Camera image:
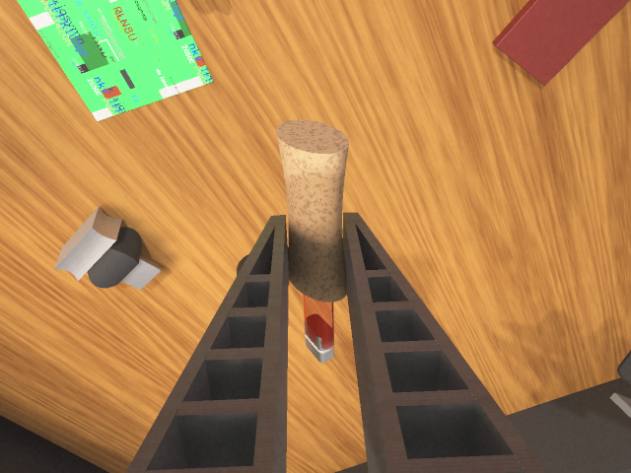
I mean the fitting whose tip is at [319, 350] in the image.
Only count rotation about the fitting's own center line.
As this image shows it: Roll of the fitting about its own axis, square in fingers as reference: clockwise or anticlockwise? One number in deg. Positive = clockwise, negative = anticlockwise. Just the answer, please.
-30
